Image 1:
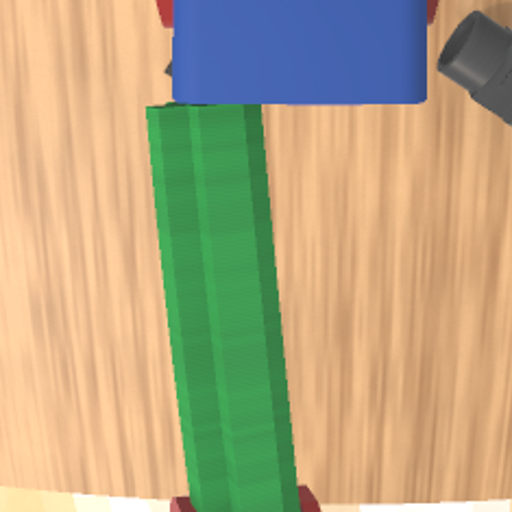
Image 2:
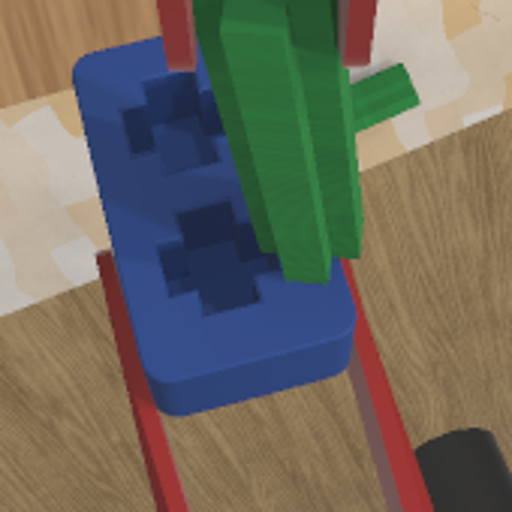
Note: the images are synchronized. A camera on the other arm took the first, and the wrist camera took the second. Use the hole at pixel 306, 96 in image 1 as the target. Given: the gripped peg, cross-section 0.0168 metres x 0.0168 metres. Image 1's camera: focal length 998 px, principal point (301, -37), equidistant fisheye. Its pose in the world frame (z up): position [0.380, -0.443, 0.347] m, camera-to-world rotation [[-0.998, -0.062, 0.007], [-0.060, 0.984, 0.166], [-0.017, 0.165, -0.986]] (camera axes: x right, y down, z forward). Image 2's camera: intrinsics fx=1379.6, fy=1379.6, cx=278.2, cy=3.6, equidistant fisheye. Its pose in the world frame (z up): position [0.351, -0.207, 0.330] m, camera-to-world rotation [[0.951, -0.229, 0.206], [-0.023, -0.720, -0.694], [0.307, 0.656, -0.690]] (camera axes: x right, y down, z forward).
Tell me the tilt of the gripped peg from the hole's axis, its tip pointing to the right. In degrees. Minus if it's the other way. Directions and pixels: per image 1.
-5.2
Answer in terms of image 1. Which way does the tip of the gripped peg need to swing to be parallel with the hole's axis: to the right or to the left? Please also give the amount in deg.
5.2° right
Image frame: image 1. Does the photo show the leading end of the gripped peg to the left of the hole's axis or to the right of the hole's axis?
left
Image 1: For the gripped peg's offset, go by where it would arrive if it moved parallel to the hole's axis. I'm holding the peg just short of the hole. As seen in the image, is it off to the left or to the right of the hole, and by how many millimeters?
To the left, 16 mm
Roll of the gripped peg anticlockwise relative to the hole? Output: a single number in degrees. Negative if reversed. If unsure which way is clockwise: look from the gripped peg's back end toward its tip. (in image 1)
-22.4
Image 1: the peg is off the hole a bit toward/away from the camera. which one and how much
toward, 1 mm
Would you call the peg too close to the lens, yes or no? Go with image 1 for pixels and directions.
Yes
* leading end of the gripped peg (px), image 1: (202, 102)
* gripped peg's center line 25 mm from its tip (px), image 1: (217, 256)
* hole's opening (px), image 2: (217, 255)
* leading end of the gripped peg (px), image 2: (312, 236)
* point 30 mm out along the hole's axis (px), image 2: (208, 181)
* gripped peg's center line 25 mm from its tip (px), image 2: (300, 176)
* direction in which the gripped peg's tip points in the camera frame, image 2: [0.09, 0.51, 0.85]
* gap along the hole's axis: 1 mm
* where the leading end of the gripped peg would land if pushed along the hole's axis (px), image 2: (312, 238)
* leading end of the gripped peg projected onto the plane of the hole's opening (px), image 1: (202, 96)
